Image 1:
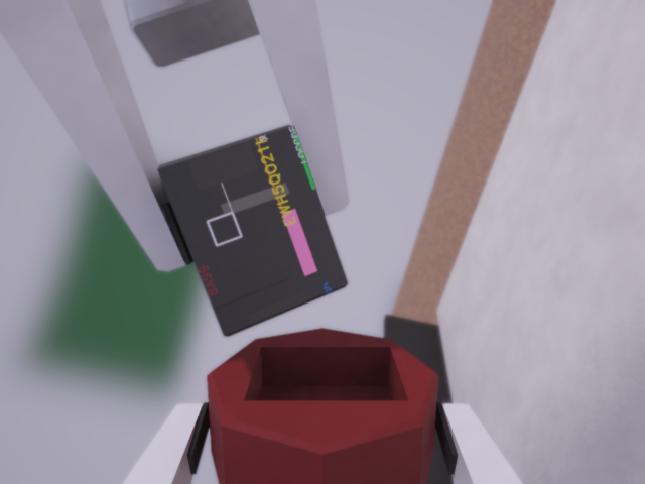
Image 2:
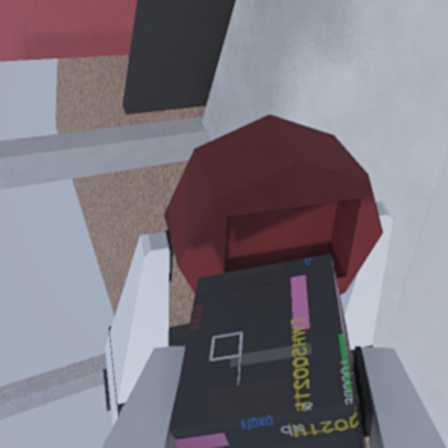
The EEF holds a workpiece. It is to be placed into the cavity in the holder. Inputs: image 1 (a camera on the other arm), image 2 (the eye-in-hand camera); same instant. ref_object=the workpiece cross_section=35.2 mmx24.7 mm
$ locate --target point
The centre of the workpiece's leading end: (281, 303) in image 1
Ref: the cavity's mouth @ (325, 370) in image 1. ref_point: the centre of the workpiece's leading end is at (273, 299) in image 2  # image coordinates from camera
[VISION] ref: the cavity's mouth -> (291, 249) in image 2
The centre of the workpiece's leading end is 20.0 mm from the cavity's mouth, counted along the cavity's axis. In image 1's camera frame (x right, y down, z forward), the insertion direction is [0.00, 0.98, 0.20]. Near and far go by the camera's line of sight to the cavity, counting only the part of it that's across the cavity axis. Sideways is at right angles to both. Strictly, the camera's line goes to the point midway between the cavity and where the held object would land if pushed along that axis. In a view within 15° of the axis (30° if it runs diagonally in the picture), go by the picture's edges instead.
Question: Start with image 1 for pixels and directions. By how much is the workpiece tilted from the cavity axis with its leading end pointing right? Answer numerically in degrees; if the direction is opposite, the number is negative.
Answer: 19
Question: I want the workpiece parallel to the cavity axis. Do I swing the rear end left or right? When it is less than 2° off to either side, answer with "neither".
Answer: right
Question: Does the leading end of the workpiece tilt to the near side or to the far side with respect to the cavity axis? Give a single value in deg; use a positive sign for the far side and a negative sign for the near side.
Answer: -4
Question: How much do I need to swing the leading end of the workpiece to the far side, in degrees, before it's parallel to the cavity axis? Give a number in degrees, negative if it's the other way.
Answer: 4
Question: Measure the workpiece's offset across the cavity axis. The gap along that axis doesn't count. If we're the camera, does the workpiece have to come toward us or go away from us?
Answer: toward us
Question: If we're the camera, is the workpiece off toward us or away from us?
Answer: away from us
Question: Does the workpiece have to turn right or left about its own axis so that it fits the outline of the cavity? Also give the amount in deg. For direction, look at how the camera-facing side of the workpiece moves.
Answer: left, 17°
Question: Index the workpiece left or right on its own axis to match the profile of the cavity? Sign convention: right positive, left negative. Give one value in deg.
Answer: -17
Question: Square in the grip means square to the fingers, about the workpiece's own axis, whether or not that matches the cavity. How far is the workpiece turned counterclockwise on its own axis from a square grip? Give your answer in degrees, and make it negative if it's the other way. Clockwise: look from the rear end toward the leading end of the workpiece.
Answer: 13
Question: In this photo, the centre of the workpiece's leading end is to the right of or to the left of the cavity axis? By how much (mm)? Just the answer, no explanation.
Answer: left, 12.8 mm
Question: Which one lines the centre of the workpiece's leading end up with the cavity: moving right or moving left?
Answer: right
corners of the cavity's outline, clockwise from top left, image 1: (261, 346), (389, 346), (408, 401), (243, 401)
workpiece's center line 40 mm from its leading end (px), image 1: (231, 170)
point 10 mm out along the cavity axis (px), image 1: (325, 338)
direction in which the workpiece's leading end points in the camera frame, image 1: [0.33, 0.93, 0.14]
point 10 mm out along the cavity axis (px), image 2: (303, 271)
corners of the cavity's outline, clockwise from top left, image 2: (226, 216), (361, 197), (346, 276), (222, 299)
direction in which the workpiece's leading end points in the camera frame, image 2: [0.01, -0.44, 0.90]
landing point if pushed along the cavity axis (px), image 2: (252, 251)
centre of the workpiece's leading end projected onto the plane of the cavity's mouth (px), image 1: (282, 367)
